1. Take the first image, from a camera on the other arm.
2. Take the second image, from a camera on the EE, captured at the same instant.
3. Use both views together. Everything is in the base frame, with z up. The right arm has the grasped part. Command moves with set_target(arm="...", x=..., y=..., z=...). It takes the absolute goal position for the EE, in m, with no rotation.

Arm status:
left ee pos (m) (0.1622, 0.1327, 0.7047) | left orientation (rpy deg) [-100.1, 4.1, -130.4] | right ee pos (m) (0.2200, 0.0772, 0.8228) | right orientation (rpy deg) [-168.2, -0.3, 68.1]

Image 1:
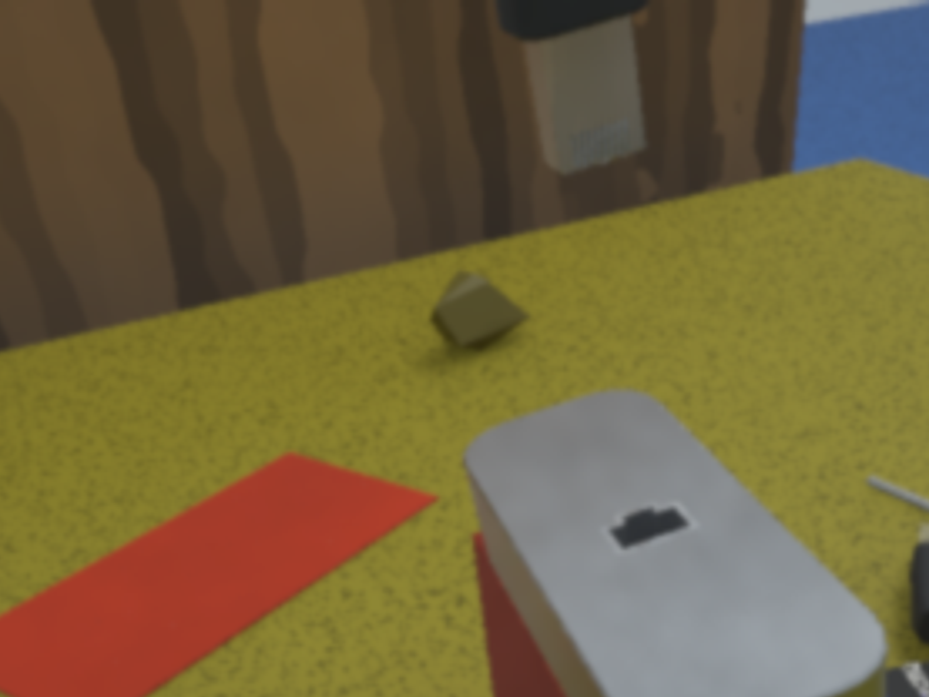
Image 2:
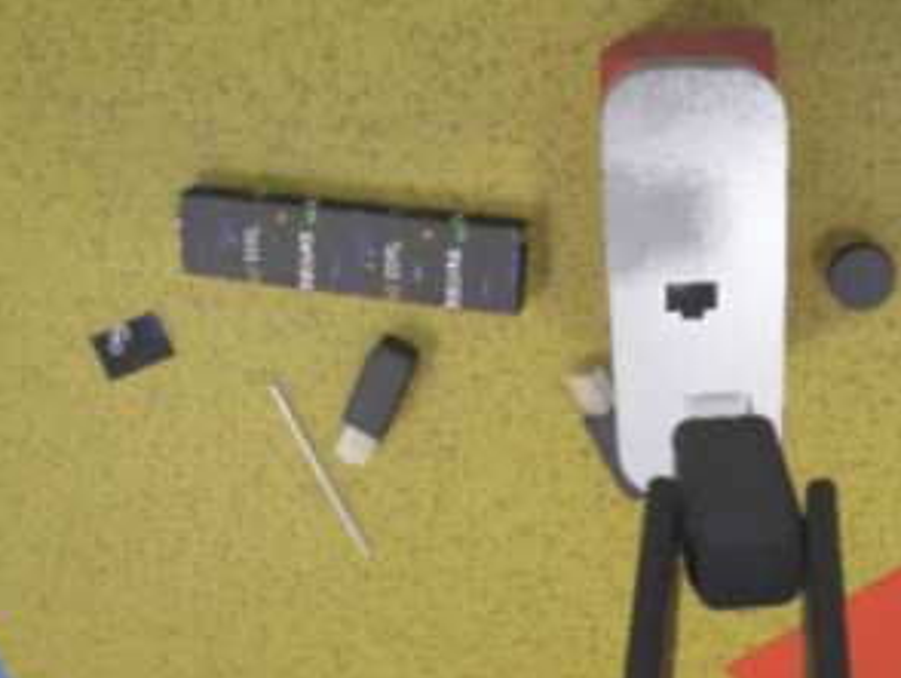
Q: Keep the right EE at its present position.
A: set_target(arm="right", x=0.2200, y=0.0772, z=0.8228)
